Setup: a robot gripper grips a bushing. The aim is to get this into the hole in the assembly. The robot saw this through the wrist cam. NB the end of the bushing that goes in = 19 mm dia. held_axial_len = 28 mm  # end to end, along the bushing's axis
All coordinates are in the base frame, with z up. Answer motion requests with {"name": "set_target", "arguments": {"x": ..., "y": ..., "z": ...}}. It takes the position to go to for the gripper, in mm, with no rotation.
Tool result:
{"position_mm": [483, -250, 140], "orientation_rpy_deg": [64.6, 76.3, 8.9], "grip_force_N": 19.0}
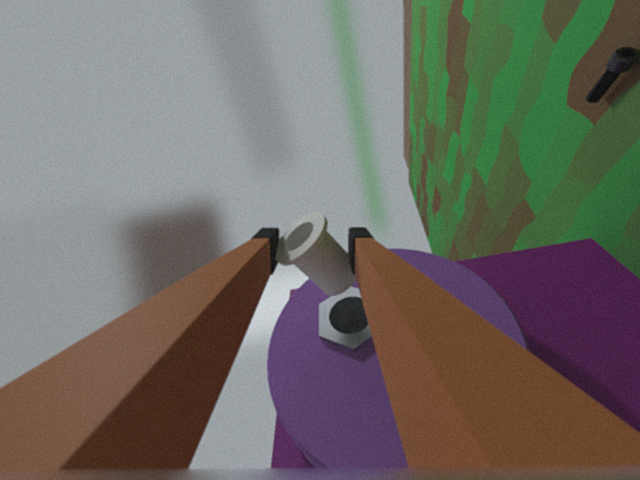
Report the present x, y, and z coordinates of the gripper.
[483, -250, 140]
